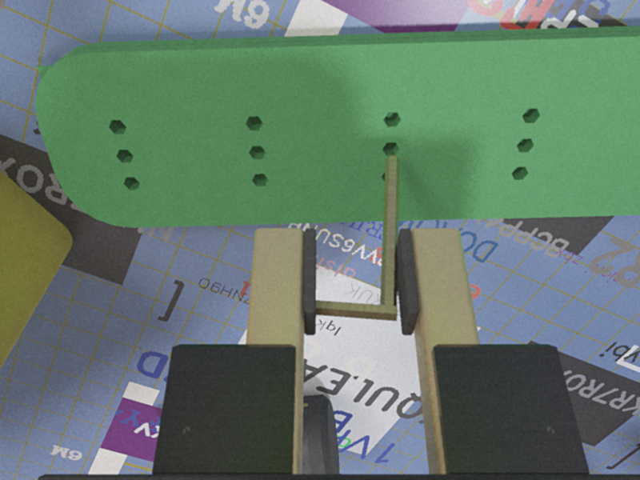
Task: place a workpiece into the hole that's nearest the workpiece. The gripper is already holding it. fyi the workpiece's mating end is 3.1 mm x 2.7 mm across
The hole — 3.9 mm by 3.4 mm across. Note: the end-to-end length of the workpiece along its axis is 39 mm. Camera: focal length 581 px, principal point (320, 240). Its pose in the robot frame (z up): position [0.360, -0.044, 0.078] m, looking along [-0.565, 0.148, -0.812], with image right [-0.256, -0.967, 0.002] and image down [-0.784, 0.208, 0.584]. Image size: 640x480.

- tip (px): (392, 159)
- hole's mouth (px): (390, 149)
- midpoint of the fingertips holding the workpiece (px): (356, 241)
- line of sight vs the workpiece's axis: 46.9°
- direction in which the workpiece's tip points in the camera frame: [0.09, -0.82, 0.57]
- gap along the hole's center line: 5.0 mm
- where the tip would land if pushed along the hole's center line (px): (390, 148)
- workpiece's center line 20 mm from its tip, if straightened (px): (403, 209)
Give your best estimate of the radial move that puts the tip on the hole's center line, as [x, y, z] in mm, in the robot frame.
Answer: [-0.1, -0.1, 0.0]
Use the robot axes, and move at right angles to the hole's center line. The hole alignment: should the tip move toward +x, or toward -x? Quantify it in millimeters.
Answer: 0.1 mm -x
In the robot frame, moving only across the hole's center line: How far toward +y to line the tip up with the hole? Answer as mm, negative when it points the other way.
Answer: -0.1
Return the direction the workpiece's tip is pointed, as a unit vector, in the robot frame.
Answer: [0.29, -0.17, -0.94]
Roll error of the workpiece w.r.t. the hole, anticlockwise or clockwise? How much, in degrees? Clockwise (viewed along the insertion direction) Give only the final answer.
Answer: 1.7° clockwise
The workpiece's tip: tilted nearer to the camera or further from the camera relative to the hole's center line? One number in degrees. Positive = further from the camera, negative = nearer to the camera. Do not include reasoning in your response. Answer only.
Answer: -17.3
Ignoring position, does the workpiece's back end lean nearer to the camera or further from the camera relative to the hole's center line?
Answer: further
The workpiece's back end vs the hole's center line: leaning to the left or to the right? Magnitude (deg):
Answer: 10.1° left
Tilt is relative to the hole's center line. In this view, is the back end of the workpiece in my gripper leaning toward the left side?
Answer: Yes
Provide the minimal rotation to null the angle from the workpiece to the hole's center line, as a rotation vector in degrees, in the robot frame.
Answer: [10, 17, 0]
